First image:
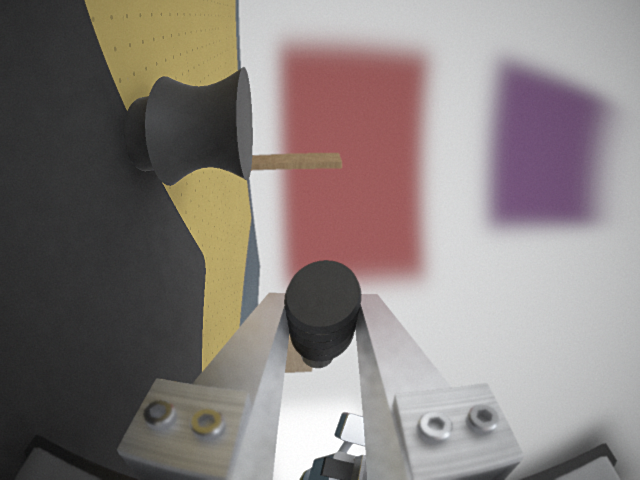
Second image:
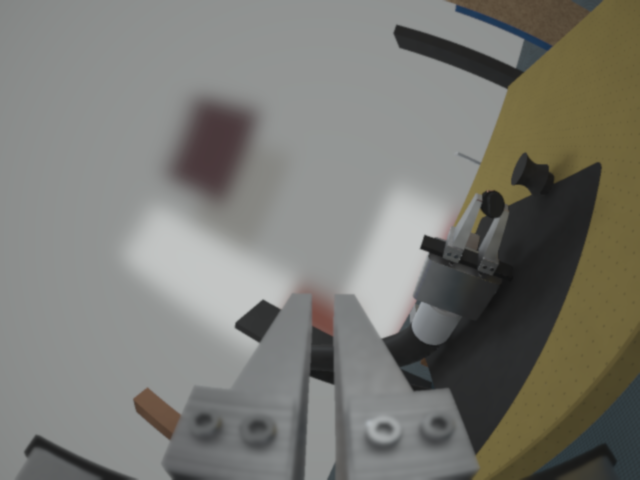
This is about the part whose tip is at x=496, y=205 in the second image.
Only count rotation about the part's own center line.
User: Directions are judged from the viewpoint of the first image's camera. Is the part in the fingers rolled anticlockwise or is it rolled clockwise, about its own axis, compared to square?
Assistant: Clockwise
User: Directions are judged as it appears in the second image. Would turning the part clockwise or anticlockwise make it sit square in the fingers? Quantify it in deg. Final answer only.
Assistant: Clockwise, 20.4°
